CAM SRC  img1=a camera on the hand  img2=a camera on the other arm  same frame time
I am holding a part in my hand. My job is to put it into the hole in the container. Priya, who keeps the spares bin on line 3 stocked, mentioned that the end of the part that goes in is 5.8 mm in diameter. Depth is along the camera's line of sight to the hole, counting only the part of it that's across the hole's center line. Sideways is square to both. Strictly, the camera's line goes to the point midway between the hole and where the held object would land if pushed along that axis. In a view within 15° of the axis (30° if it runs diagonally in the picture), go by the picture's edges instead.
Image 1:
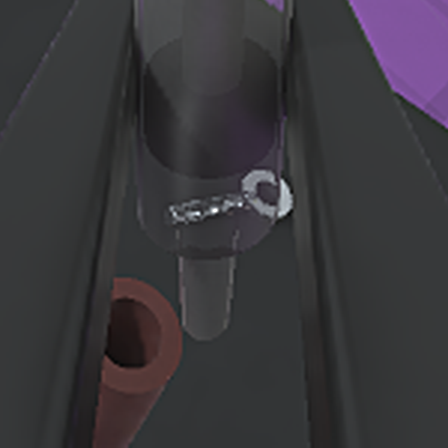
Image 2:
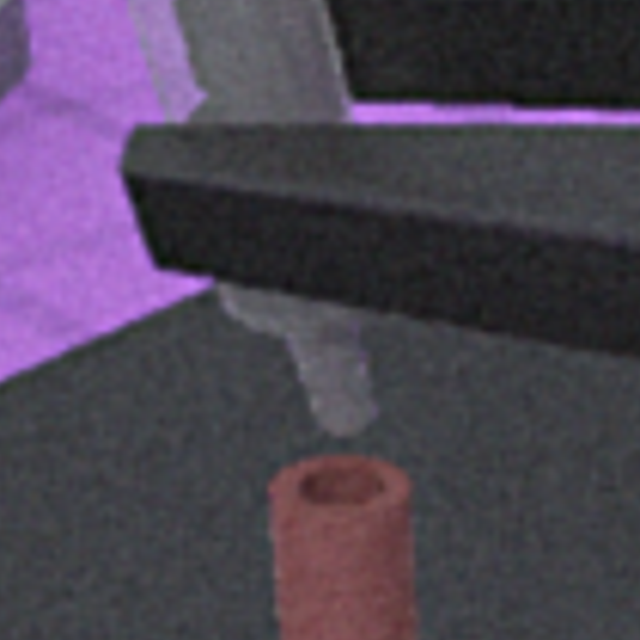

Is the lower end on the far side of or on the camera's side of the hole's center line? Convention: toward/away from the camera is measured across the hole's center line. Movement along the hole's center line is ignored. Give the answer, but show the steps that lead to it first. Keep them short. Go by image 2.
Image 2: lower end at x=345, y=414, hole at x=340, y=486
Image 1: lower end at x=205, y=319, hole at x=129, y=332
Let g be the gap along the axis, d the offset away from image 2's camera, and s the offset to the right in image 2
s ≈ 0.8 mm
In image 2 it looks 5.8 mm out along the axis: 0.9 g + 0.44 d = 5.8
In image 1 it looks 5.9 mm across the axis (right is positive): 0.78 d + 0.63 s = 5.9
Solving: g = 3.1 mm, d = 6.9 mm
=> far side
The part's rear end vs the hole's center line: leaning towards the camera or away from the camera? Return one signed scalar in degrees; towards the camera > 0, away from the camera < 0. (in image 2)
20
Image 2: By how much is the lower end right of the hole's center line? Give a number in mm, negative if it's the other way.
0.8
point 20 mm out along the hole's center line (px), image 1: x=207, y=196
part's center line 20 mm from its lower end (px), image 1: x=209, y=162
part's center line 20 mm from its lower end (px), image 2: x=292, y=229
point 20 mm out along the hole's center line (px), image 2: x=325, y=249
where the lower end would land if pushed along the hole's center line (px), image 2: x=348, y=449
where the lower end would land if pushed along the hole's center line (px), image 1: x=193, y=338
